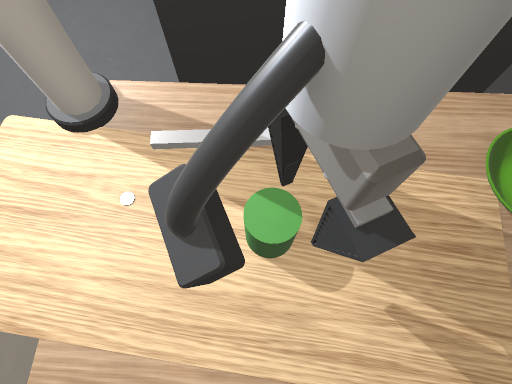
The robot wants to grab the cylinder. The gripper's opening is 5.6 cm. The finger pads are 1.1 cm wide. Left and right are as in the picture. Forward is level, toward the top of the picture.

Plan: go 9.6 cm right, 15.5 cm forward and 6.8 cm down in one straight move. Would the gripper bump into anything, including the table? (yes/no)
no
